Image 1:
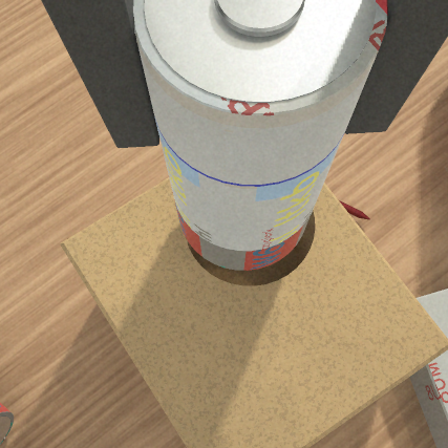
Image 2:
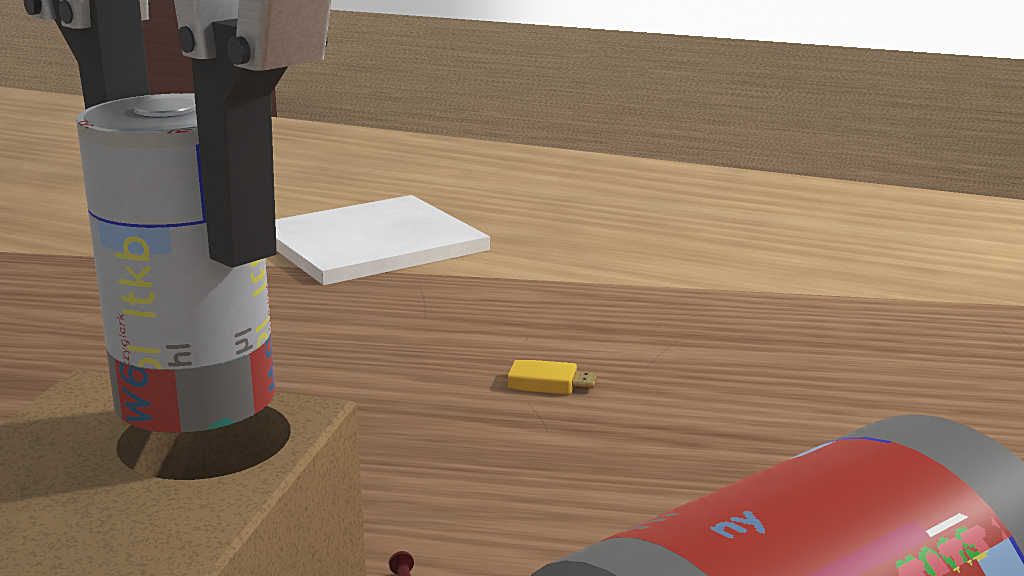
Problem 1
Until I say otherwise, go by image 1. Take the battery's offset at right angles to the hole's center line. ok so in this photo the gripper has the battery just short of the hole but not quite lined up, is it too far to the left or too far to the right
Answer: too far to the left

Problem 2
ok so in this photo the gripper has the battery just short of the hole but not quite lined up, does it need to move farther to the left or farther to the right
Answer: farther to the right

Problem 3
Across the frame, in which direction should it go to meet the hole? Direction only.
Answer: right
